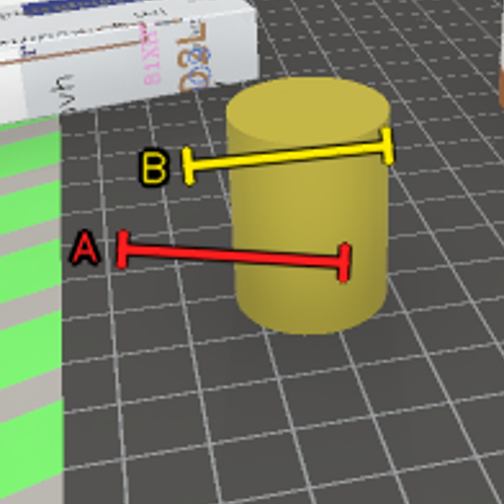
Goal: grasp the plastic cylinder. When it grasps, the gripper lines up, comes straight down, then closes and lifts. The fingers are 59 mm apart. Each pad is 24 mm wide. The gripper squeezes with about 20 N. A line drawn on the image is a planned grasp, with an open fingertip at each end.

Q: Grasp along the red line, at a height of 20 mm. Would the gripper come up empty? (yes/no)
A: yes
